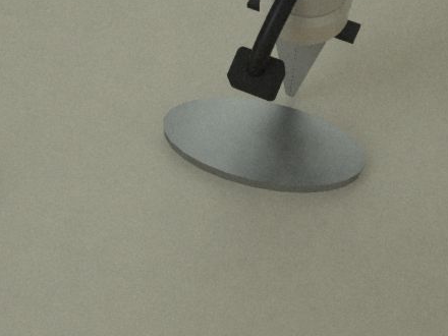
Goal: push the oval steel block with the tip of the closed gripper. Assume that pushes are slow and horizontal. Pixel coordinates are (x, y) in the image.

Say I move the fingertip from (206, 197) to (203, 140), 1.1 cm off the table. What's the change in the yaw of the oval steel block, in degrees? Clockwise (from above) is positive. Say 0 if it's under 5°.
17
